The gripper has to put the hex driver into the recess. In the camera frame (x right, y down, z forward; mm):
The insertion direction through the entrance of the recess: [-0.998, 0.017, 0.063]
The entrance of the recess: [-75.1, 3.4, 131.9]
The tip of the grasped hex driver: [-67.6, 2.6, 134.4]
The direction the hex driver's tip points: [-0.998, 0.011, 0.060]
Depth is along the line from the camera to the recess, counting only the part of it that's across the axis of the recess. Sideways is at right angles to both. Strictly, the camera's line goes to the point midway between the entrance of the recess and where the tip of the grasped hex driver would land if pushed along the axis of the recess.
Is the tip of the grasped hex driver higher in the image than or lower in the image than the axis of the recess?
Higher

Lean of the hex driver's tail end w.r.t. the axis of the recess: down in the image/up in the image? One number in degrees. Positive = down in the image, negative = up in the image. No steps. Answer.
0

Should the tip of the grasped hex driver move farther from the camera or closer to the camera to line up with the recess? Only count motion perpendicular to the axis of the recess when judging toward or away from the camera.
Closer
